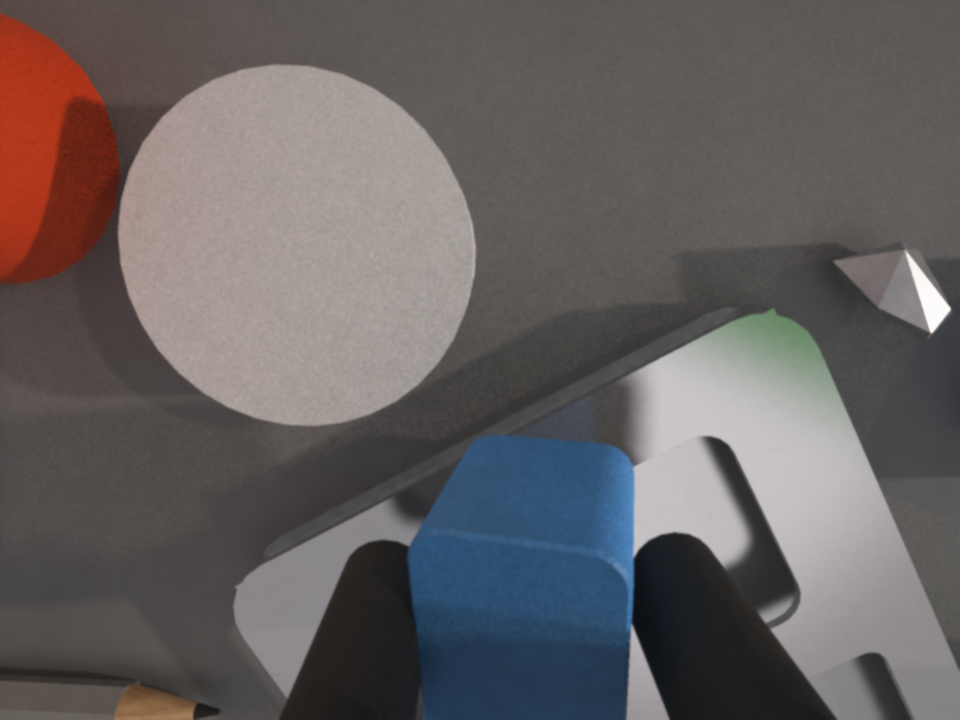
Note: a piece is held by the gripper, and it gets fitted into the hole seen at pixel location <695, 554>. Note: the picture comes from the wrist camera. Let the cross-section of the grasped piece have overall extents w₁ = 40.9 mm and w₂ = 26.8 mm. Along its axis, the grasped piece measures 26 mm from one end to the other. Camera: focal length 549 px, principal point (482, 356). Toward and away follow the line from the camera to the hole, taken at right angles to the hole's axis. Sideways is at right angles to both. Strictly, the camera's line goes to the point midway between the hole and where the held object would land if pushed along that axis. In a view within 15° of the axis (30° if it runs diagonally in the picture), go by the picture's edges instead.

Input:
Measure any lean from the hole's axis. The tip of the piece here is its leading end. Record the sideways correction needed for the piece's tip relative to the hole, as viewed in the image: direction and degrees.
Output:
Left, 16.6°

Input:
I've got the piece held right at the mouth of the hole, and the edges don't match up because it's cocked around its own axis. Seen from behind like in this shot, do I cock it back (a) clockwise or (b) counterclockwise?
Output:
b

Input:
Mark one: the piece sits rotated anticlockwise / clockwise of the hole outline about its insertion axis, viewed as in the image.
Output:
clockwise

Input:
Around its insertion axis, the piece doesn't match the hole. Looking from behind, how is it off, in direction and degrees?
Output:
Clockwise by 27.2°

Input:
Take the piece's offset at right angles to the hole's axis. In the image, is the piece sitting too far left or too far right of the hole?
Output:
Left

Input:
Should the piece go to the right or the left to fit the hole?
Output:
It should go to the right.

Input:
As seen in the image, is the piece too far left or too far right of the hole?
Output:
Too far left

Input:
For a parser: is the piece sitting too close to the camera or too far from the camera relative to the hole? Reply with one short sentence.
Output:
It is too close to the camera.
